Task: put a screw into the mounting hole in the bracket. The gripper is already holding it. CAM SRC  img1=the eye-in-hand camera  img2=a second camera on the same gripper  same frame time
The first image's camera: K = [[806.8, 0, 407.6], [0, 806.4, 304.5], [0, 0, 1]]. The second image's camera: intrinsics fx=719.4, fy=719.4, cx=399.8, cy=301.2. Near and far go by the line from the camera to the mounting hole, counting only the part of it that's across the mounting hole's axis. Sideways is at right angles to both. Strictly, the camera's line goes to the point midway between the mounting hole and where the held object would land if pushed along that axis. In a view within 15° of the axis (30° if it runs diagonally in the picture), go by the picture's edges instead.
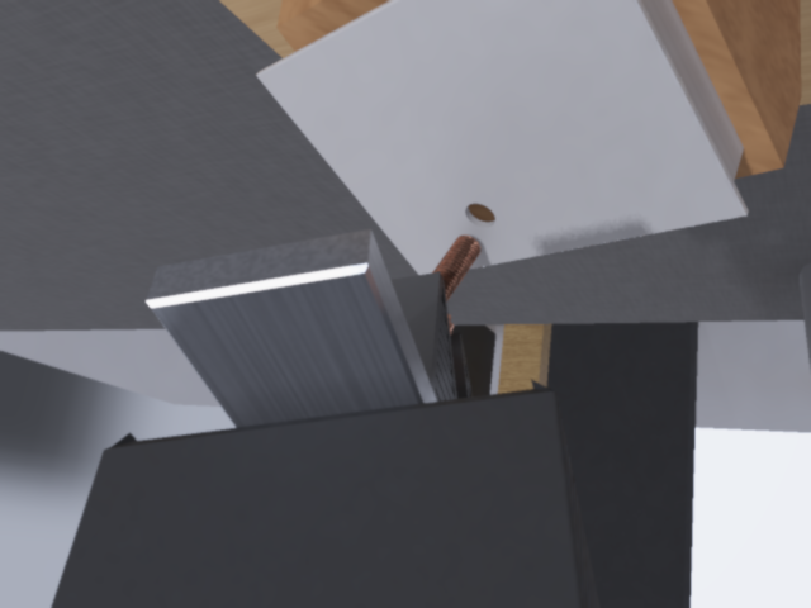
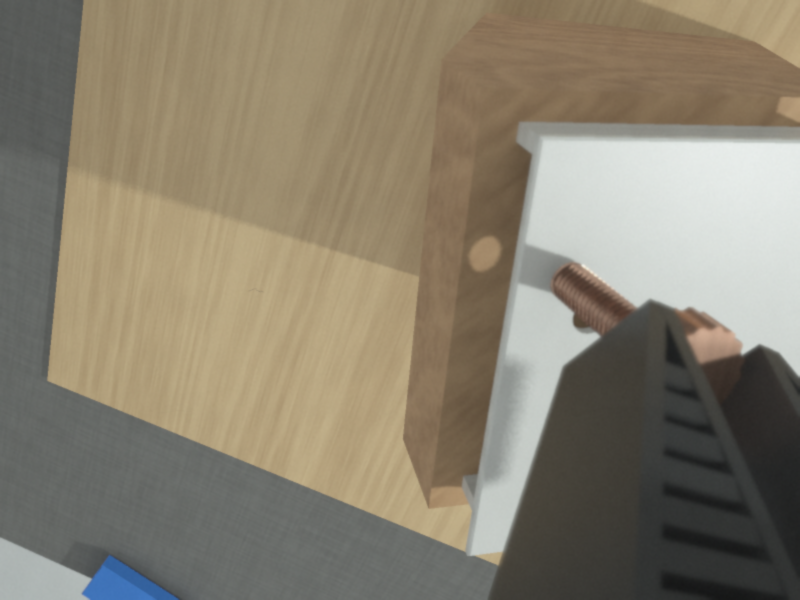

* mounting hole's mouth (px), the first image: [480, 215]
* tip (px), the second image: [567, 279]
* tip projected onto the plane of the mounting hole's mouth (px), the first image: [470, 241]
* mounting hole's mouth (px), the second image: [592, 315]
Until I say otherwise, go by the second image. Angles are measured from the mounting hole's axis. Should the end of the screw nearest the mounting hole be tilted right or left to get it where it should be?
right
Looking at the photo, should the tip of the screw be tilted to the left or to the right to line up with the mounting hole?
To the right.
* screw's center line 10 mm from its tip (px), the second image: [607, 312]
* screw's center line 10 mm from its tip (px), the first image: [447, 275]
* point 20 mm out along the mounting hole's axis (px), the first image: [441, 286]
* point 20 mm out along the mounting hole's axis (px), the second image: [664, 392]
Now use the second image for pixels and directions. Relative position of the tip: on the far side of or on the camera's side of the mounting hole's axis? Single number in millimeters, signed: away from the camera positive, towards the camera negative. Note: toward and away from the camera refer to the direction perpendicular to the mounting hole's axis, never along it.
-8.9
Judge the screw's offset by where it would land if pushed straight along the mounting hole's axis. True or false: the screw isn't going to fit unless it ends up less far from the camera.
False
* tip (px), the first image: [468, 245]
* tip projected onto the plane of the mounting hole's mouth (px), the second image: [564, 276]
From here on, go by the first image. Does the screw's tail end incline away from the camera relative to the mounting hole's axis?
no
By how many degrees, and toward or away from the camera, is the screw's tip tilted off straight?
3 degrees, away from the camera.
